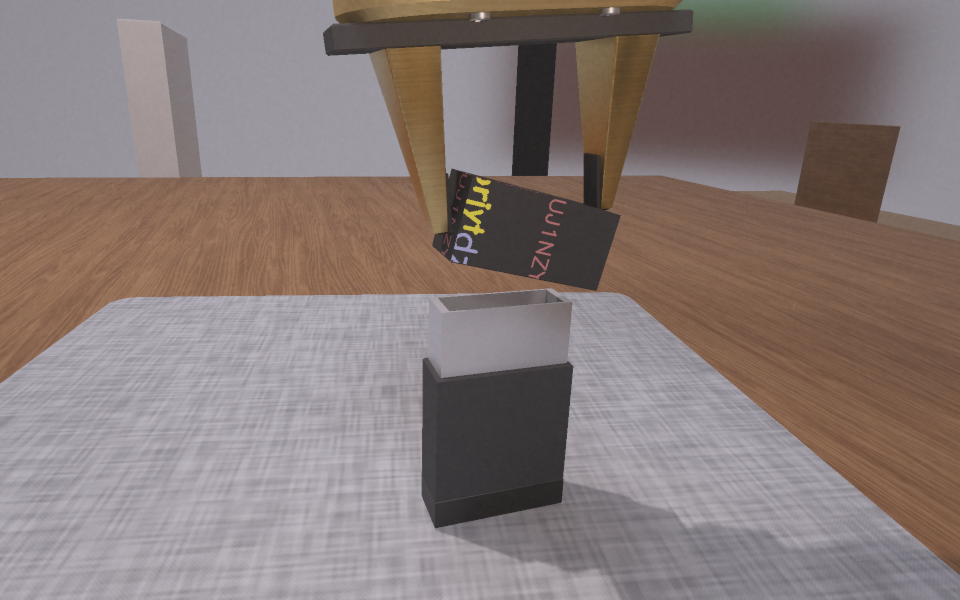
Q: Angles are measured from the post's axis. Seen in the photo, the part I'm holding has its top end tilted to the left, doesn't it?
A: No

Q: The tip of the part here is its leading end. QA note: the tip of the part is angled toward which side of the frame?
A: Left

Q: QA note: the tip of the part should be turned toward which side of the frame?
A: Right

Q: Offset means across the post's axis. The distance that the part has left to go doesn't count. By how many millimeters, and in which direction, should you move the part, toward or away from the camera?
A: 6.3 mm away from the camera

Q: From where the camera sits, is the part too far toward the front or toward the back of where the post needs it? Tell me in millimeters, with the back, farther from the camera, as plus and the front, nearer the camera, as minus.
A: -6.3 mm

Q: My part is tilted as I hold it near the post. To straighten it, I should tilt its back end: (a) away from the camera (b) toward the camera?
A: b

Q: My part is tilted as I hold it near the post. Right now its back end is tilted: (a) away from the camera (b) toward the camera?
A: a

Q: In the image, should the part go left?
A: Yes
